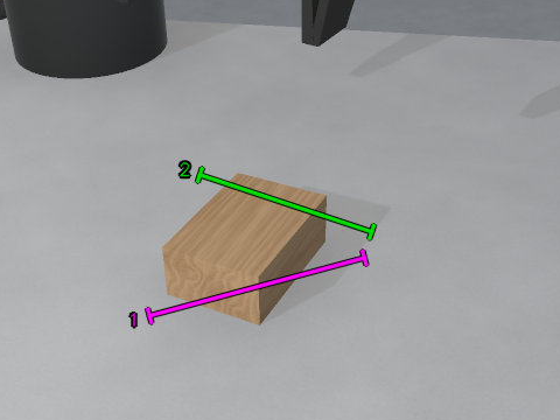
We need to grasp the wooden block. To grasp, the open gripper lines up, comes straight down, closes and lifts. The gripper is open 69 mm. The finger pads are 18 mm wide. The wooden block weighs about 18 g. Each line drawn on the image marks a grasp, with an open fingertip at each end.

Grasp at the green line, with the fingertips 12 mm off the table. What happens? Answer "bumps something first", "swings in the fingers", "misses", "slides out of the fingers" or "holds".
holds
